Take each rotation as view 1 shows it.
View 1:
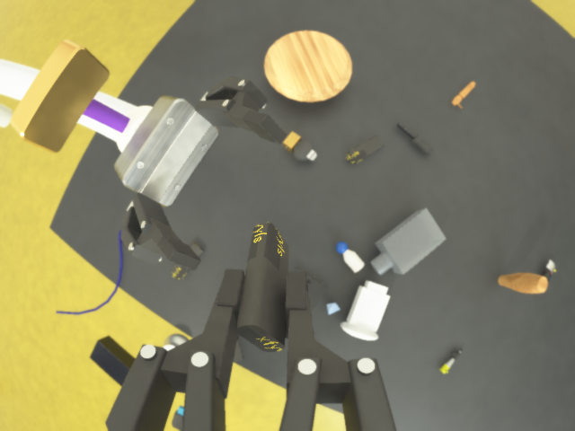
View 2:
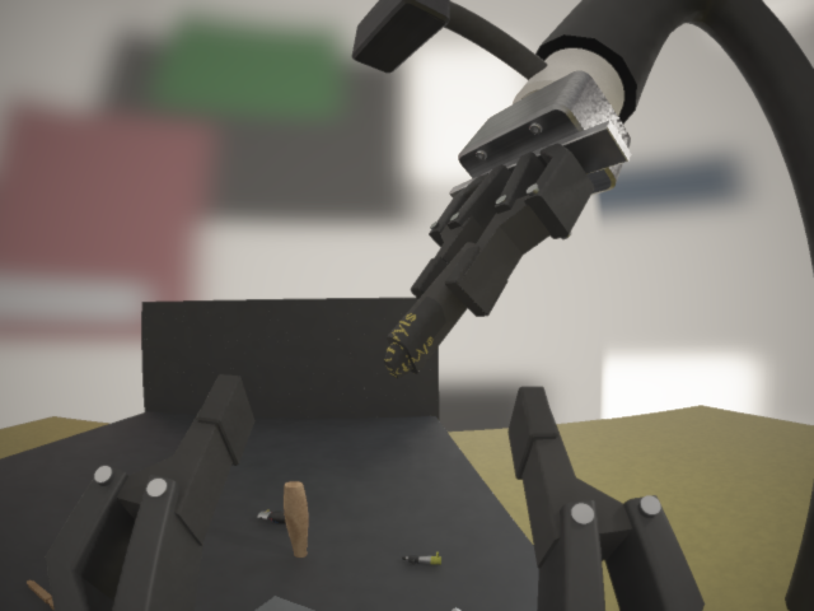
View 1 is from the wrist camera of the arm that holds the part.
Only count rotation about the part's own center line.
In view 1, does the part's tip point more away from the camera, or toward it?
away

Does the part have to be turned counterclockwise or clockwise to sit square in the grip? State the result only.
clockwise
